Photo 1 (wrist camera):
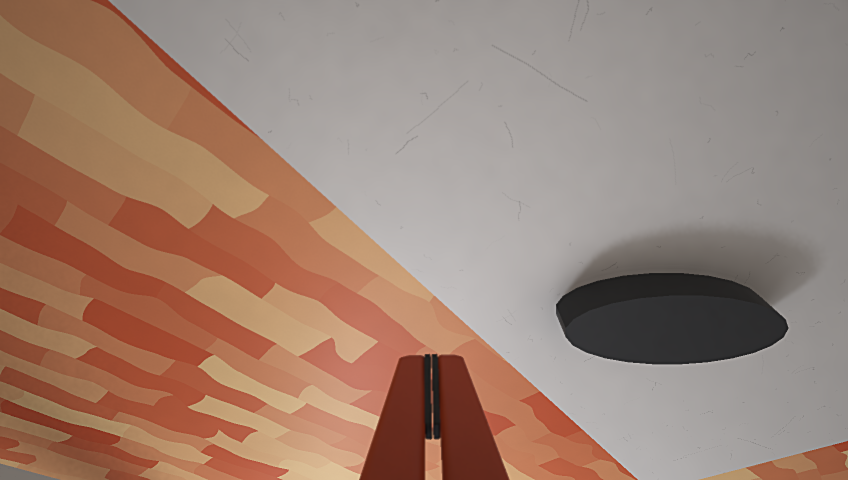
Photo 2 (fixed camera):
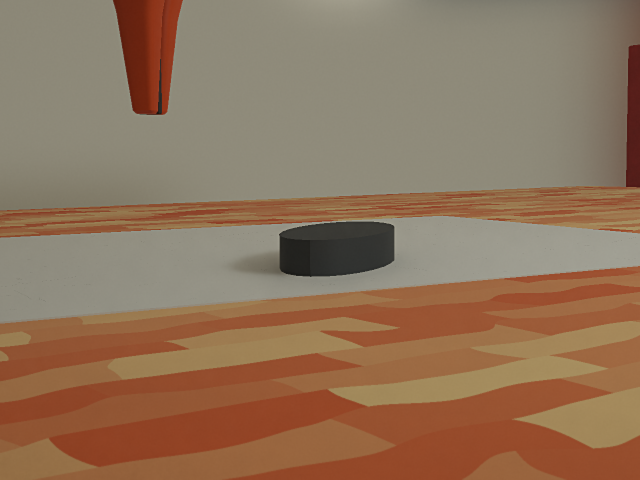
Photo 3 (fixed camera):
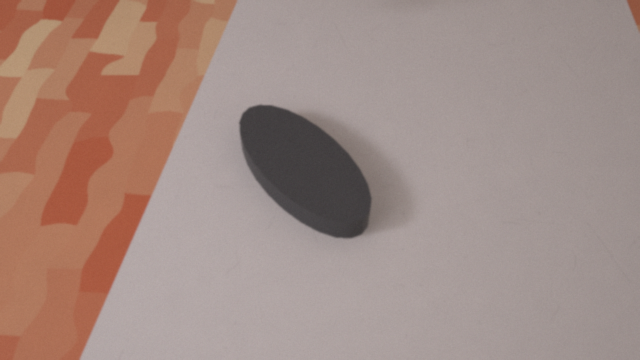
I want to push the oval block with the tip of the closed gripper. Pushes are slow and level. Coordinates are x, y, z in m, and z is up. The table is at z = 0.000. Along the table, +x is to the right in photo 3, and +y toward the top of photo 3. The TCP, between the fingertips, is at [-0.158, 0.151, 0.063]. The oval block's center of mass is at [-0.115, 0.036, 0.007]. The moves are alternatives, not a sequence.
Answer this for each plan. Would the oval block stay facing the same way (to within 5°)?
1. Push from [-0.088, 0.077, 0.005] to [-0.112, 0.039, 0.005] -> Yes.
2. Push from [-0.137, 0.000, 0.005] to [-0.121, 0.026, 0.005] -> Yes.
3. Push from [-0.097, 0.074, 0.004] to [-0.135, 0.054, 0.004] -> No.
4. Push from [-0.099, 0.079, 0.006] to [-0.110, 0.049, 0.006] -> Yes.
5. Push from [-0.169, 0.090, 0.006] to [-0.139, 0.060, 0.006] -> Yes.
